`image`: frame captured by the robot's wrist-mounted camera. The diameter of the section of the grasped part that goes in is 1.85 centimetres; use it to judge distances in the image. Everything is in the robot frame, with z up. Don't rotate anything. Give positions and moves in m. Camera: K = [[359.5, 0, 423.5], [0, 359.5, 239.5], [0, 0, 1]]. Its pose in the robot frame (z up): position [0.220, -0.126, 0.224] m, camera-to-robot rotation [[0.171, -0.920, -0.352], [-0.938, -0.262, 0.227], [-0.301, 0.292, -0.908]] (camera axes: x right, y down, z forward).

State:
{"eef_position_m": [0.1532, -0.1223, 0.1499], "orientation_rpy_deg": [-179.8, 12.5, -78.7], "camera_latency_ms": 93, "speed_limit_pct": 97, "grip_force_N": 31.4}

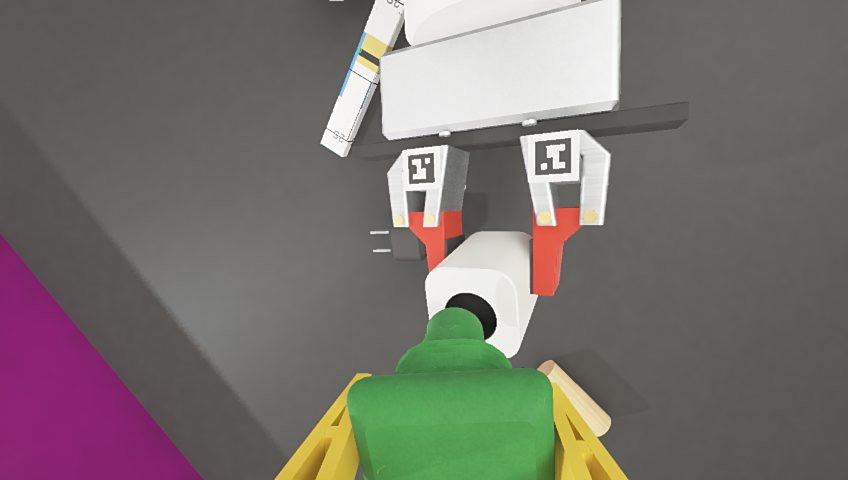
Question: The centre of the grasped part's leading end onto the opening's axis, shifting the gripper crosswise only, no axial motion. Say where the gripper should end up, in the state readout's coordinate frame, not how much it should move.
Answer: [0.1531, -0.1240, 0.1501]
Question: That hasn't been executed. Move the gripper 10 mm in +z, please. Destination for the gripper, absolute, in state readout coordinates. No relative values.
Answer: [0.1532, -0.1223, 0.1599]
